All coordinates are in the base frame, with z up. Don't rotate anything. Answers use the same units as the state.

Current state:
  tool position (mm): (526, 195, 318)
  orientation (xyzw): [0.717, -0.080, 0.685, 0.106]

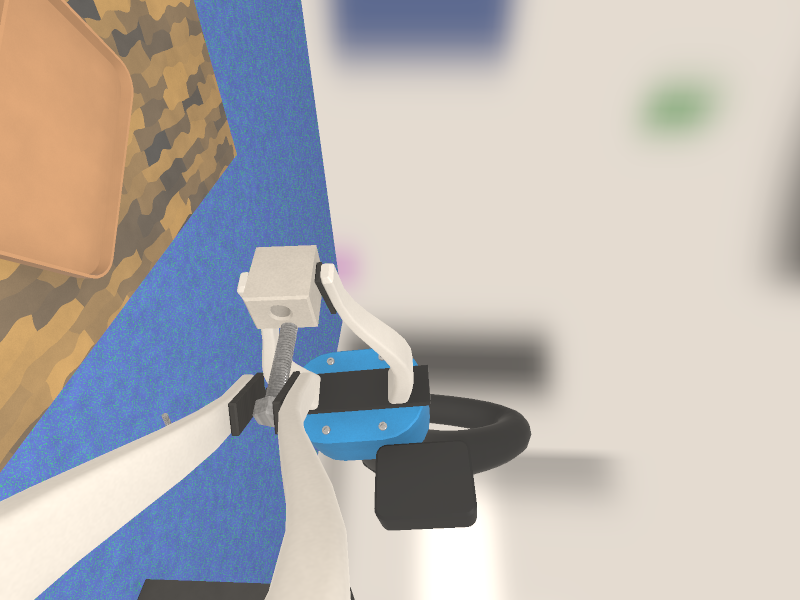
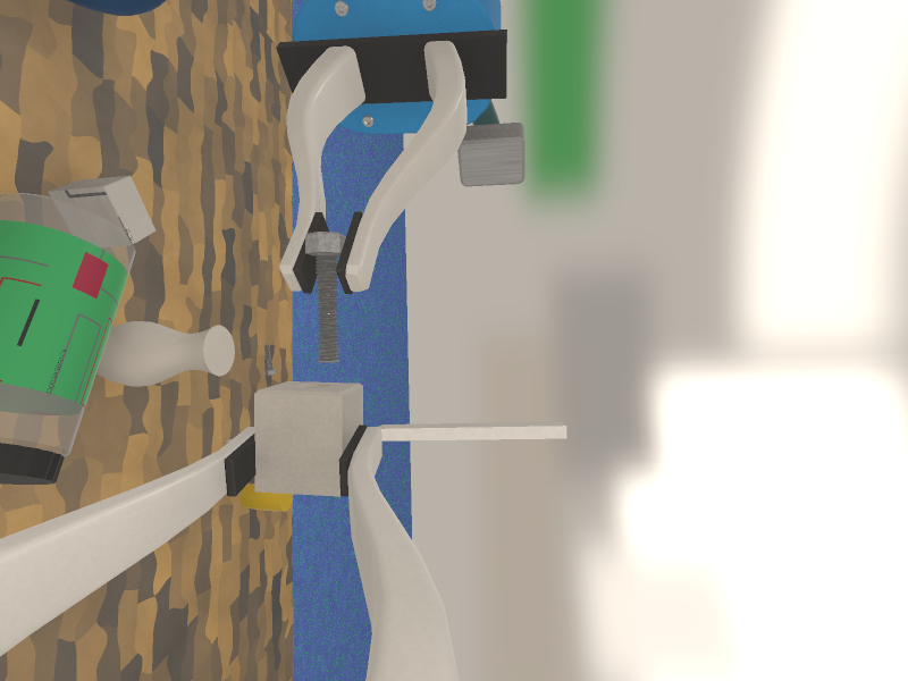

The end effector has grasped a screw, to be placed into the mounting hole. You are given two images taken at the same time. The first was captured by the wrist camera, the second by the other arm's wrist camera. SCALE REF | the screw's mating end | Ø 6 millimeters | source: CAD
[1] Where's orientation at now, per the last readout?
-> [0.717, -0.080, 0.685, 0.106]
